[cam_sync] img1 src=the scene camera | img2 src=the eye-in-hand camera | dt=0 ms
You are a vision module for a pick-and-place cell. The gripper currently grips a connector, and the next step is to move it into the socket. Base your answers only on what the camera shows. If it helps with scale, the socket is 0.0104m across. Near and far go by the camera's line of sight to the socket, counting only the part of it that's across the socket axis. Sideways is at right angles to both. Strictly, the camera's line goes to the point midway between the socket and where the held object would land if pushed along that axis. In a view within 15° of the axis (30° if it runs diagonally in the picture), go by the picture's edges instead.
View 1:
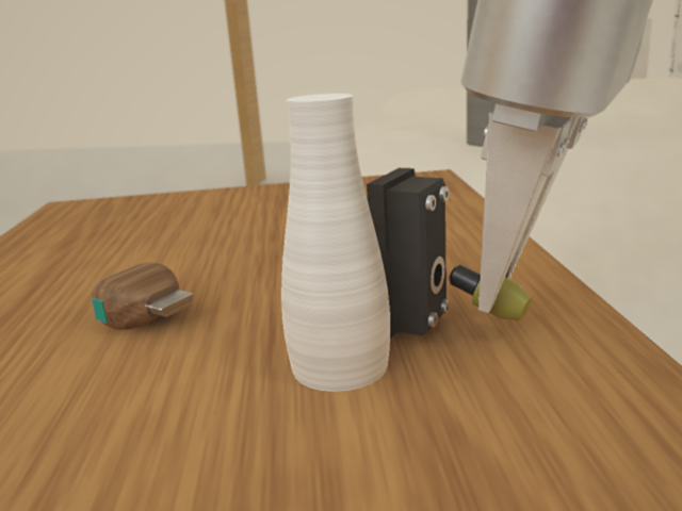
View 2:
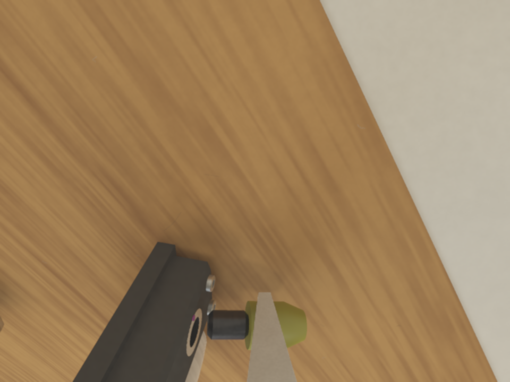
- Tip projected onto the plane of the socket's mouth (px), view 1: (442, 271)
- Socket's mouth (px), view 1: (437, 275)
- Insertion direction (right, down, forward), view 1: [-0.87, -0.11, 0.48]
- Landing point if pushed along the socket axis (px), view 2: (194, 321)
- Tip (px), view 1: (453, 273)
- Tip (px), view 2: (207, 324)
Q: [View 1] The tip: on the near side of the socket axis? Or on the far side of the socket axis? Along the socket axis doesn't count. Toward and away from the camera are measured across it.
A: Far side
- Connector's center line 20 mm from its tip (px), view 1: (494, 293)
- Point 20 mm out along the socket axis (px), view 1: (483, 281)
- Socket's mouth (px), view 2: (194, 331)
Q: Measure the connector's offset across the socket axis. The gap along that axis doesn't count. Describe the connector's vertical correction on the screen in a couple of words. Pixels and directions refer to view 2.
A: Move it down
